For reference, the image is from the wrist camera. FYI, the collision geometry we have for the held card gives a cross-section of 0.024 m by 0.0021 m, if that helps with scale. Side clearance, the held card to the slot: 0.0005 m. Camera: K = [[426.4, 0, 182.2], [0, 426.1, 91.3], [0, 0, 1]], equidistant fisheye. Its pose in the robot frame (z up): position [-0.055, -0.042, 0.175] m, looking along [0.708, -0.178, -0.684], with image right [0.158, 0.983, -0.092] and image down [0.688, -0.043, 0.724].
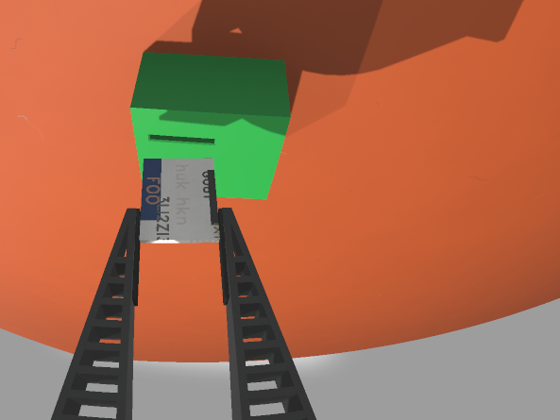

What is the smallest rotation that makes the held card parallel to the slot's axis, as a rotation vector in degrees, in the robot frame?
[7, 4, 0]

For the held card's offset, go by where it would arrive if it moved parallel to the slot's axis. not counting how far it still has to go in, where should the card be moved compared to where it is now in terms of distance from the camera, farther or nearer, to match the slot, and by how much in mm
farther, 9 mm

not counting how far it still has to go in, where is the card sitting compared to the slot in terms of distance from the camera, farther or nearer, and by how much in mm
nearer, 9 mm

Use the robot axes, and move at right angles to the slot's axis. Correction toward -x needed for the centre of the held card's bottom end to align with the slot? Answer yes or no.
No

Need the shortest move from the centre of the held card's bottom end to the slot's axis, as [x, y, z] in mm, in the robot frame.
[8.4, -1.6, 0.0]

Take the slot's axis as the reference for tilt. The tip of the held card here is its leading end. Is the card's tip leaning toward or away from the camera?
It's leaning away from the camera.

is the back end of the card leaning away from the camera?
no

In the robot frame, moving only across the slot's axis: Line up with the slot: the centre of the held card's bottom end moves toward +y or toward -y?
-y
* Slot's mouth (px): (181, 140)
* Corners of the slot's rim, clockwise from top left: (149, 135), (214, 139), (214, 144), (149, 140)
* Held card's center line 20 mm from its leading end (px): (179, 208)
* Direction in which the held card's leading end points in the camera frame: [-0.02, -0.66, 0.75]
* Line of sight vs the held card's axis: 51°
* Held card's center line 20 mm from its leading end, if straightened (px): (172, 211)
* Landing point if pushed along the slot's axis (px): (182, 126)
